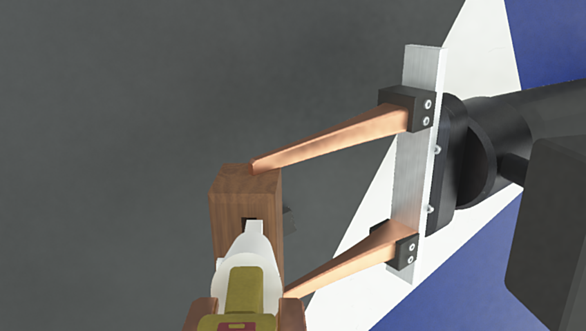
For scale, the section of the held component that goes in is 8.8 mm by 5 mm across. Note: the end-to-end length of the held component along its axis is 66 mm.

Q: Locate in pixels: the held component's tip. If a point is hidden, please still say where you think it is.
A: (254, 232)
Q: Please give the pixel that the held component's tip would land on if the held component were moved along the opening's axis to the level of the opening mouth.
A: (256, 226)
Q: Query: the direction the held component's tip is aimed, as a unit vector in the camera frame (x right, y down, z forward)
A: [-0.04, -0.22, 0.97]
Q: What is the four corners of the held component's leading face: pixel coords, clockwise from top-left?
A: (247, 220), (262, 220), (262, 244), (247, 244)
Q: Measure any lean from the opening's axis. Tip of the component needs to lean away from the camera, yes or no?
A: No
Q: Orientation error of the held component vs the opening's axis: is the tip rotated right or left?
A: left
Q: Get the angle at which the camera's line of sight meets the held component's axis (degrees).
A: 23
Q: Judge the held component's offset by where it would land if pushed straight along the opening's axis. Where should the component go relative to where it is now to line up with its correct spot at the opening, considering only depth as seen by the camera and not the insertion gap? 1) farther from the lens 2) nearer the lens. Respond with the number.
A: 1
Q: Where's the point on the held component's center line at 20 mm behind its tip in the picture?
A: (251, 260)
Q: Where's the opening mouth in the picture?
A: (249, 229)
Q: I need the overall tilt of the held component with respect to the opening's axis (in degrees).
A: 11
